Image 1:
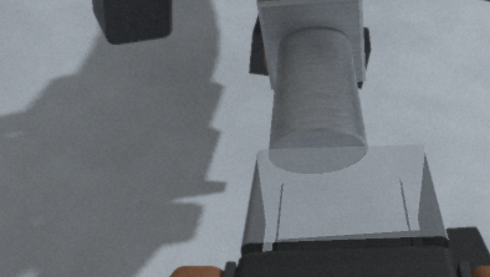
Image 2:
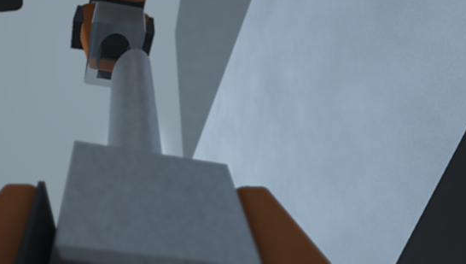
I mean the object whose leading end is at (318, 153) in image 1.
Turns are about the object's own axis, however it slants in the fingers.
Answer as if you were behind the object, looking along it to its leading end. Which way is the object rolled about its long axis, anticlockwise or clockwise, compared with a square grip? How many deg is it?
clockwise, 13.6°

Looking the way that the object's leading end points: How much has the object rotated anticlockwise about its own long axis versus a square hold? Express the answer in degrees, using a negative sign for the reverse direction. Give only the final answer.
-13.6

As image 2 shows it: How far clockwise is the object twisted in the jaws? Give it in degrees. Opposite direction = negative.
+13.6
